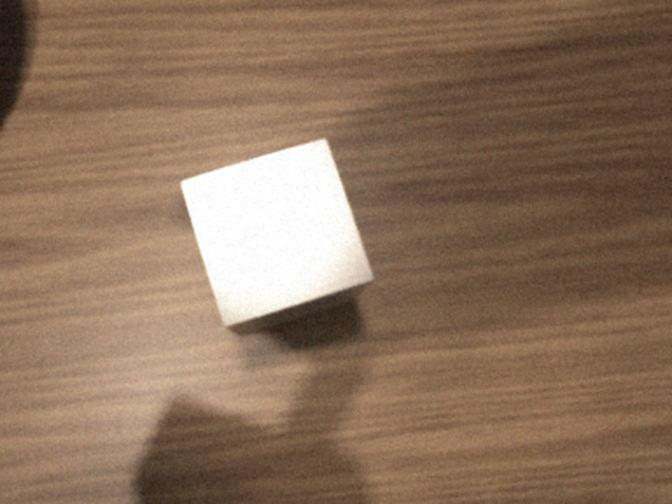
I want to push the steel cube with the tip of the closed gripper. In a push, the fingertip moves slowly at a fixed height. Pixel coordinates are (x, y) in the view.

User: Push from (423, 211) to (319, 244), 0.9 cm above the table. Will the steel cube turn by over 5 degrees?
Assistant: No.
